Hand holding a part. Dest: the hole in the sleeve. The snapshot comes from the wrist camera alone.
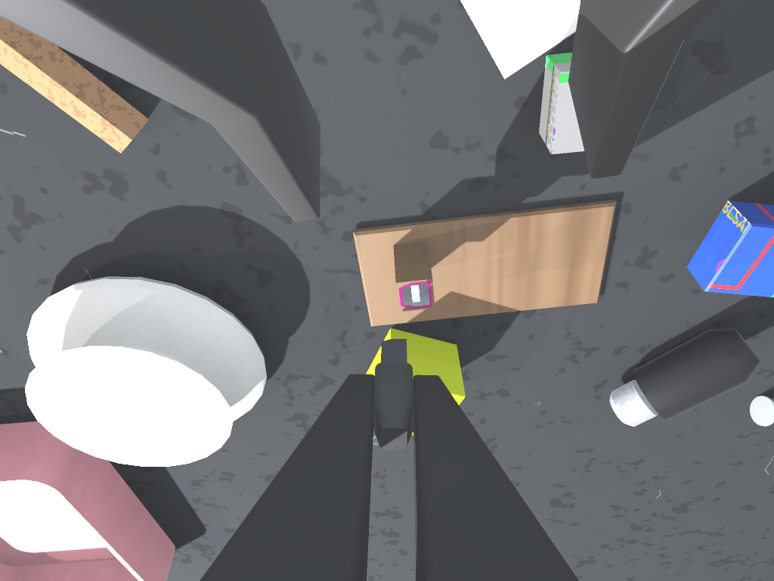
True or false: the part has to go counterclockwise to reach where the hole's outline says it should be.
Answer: True.
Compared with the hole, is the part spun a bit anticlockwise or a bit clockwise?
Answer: clockwise
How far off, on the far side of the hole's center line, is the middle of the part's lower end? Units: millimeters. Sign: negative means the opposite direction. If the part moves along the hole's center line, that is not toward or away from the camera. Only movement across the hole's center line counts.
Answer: 14.0
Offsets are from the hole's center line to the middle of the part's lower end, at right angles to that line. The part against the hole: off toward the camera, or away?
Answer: away
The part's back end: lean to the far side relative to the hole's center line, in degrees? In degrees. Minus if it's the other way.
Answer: -4
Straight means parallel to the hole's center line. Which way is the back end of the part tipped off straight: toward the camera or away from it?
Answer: The back end is tipped toward the camera.
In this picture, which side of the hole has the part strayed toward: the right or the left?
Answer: It has strayed toward the left.
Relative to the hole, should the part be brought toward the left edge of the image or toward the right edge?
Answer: It should be brought toward the right edge.
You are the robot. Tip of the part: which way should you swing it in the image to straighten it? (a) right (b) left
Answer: b
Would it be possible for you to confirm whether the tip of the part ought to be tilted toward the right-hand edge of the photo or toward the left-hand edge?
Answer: It ought to be tilted toward the left-hand edge.
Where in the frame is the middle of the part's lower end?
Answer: (393, 348)
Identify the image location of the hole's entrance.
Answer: (415, 295)
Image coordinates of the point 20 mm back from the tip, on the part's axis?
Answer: (393, 399)
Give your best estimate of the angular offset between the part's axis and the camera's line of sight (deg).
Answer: 43 degrees
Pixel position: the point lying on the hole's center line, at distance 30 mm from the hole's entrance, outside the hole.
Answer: (424, 376)
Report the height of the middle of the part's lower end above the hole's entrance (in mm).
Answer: 6.8 mm
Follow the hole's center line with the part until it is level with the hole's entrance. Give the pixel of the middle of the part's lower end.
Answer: (393, 331)
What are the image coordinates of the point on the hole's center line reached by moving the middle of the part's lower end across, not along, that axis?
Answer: (417, 311)
